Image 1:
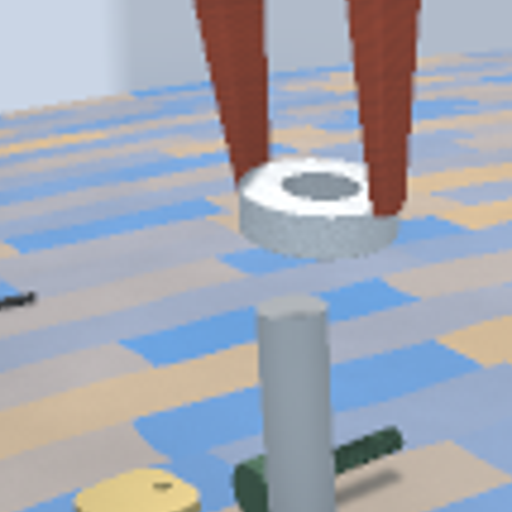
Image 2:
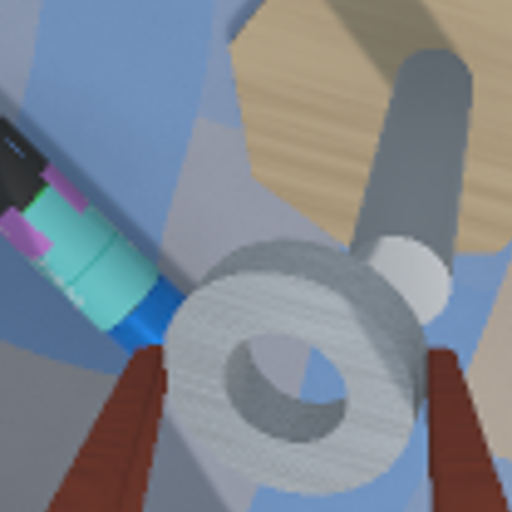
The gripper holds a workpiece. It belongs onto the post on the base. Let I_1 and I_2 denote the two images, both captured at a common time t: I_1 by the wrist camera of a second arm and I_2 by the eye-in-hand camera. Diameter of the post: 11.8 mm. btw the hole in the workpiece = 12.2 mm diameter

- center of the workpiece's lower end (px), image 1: [318, 227]
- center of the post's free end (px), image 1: [291, 306]
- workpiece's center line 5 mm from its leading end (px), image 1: [320, 197]
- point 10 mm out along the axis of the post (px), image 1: [289, 247]
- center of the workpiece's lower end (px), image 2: [307, 351]
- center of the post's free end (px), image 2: [395, 284]
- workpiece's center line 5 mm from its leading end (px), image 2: [291, 378]
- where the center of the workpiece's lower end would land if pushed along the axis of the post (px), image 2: [329, 275]
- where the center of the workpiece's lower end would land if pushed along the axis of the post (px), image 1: [321, 316]
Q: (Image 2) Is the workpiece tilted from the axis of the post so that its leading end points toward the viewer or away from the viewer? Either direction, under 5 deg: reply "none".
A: none
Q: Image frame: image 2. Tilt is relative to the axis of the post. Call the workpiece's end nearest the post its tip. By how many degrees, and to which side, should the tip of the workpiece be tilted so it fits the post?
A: 8.5° to the left
